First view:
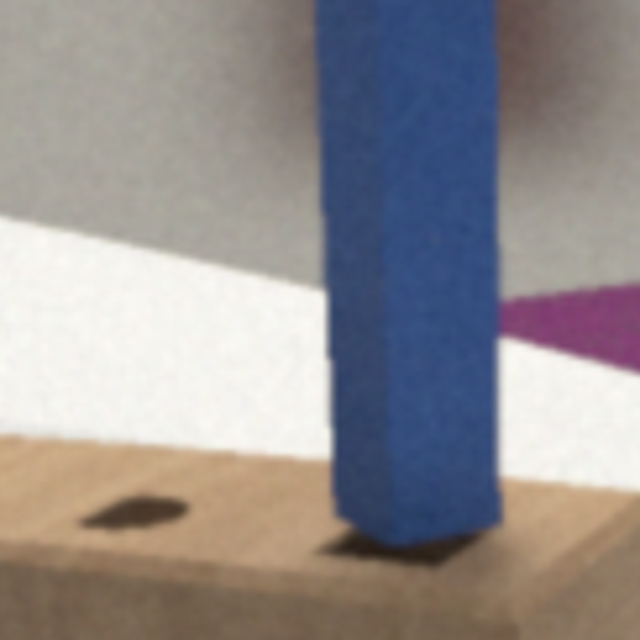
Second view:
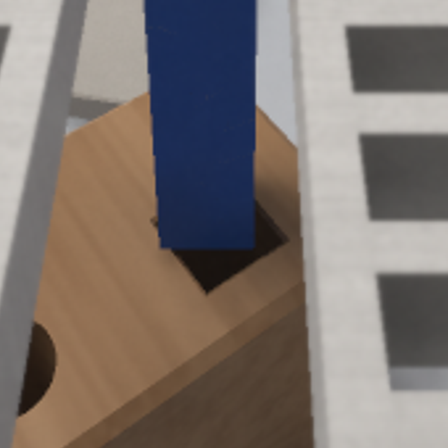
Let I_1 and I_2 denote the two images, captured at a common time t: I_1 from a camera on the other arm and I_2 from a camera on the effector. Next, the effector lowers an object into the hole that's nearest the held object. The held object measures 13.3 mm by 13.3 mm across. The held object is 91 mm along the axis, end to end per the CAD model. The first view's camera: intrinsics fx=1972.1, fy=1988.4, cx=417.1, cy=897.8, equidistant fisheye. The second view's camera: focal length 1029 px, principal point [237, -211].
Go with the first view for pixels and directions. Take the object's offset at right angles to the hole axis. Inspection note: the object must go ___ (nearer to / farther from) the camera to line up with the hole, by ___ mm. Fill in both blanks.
Nearer to, 2.8 mm

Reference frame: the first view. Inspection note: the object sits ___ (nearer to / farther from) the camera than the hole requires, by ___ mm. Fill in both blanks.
Farther from, 2.8 mm

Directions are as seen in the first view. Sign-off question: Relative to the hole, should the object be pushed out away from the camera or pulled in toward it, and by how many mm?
In toward the camera, 2.8 mm

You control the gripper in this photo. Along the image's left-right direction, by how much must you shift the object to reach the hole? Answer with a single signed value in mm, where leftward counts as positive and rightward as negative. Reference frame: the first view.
+1.6 mm
